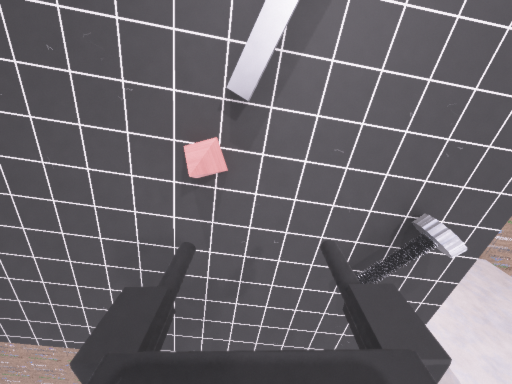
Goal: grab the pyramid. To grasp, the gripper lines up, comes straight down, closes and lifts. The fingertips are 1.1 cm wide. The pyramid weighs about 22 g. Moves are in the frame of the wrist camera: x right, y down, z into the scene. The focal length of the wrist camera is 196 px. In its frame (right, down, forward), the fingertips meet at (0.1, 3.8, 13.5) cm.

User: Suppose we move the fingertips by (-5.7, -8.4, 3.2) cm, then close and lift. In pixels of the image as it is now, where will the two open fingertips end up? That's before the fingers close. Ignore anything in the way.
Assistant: (140, 138) and (240, 137)

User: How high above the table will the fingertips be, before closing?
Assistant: 3.2 cm

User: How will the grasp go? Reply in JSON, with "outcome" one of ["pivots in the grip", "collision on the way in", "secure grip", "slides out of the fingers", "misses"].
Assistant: {"outcome": "misses"}

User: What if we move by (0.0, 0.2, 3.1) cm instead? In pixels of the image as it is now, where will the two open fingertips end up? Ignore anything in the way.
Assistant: (207, 240) and (307, 238)

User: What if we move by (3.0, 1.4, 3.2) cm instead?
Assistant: (243, 253) and (342, 251)

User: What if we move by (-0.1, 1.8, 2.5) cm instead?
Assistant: (204, 261) and (308, 259)

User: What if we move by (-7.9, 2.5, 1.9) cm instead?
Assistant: (101, 272) and (210, 271)
